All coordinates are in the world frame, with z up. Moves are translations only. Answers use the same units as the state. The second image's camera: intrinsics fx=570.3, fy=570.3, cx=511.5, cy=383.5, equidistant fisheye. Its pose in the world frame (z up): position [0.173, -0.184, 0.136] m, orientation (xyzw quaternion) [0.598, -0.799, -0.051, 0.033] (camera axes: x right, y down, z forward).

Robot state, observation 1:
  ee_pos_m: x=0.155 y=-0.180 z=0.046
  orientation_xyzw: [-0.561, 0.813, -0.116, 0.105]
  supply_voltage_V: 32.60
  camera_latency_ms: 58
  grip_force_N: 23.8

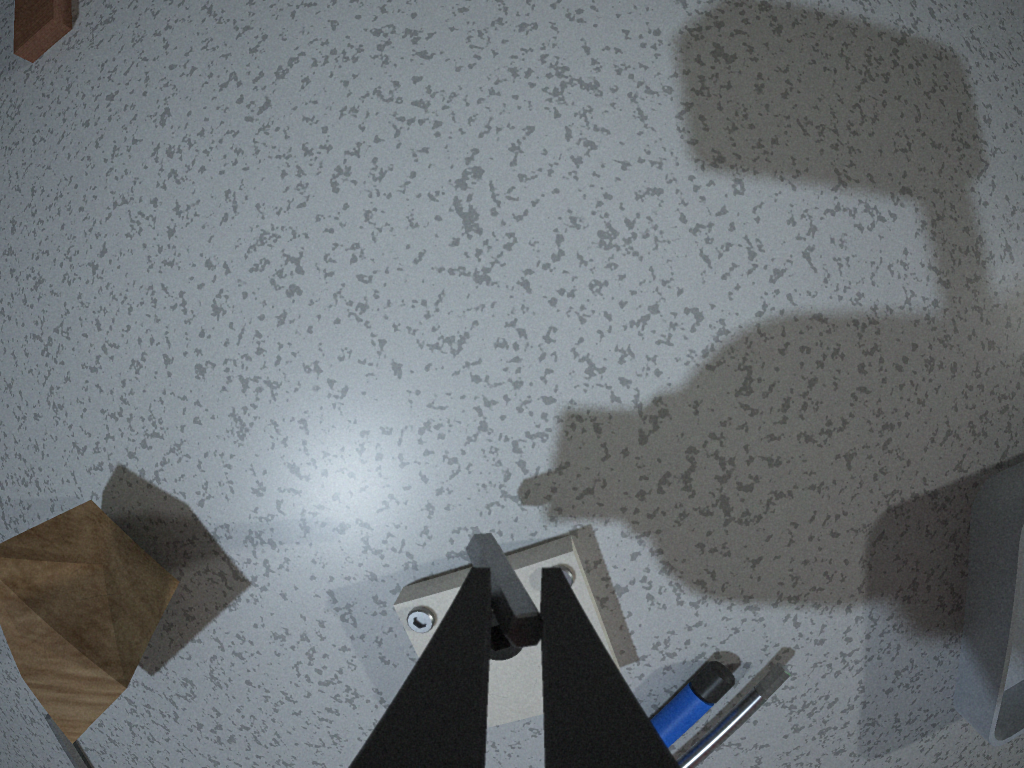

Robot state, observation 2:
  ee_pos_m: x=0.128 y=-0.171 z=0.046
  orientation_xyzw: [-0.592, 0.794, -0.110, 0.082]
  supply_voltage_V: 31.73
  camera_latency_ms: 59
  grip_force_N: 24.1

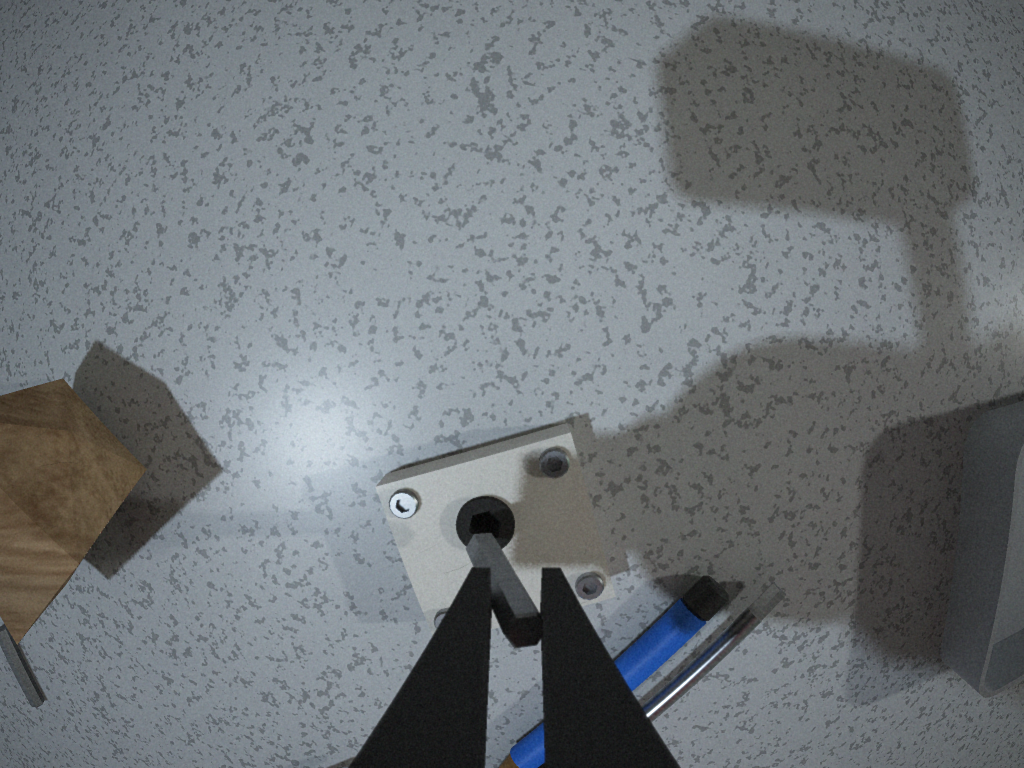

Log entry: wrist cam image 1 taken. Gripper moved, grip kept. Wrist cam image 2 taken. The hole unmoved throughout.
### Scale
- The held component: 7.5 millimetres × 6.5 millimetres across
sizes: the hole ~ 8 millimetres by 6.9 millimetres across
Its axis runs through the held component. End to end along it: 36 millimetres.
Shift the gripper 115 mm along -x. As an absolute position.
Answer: x=0.013 y=-0.171 z=0.046

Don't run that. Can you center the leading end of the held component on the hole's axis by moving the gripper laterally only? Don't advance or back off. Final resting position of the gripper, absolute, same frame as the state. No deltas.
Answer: x=0.129 y=-0.172 z=0.046

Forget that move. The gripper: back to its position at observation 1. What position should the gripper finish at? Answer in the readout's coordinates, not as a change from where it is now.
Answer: x=0.155 y=-0.180 z=0.046
